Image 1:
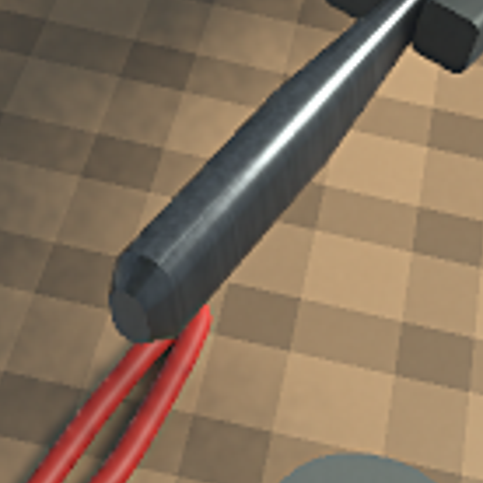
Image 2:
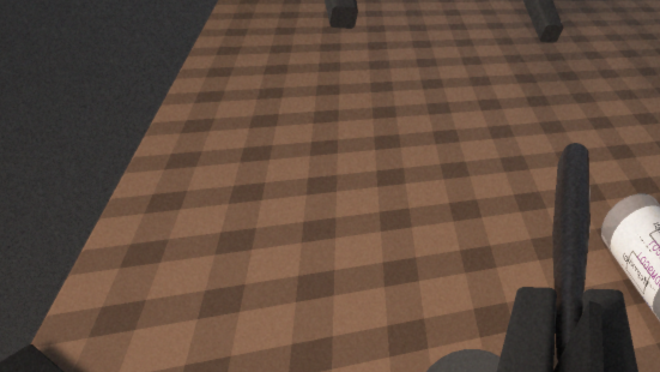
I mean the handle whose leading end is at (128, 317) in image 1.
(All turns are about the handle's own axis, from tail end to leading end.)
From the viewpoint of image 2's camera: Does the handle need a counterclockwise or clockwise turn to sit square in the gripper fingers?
counterclockwise

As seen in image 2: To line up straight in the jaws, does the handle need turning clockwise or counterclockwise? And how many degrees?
20° counterclockwise

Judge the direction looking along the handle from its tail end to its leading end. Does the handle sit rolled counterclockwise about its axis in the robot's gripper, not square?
no
